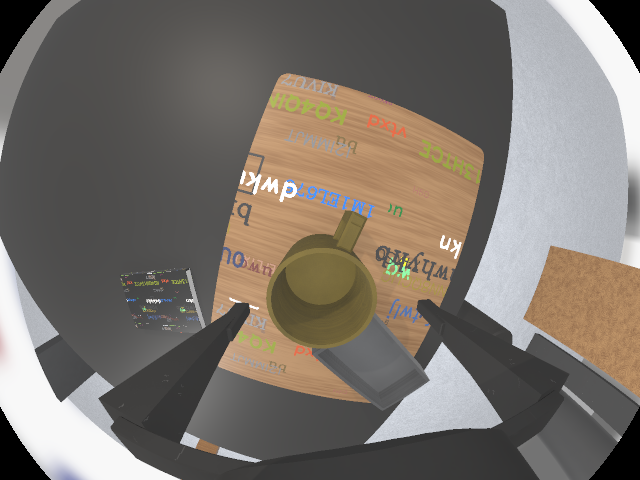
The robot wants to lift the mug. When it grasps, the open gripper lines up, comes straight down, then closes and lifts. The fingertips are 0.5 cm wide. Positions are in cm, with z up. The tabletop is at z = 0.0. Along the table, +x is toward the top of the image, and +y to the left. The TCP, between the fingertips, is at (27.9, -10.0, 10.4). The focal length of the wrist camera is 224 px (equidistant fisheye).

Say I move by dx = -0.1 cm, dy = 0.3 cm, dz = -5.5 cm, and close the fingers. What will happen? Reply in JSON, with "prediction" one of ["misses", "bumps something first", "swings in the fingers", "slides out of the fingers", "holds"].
{"prediction": "holds"}

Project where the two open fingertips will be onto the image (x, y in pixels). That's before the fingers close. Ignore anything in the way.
(265, 280) and (387, 279)

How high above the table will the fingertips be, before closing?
4.9 cm
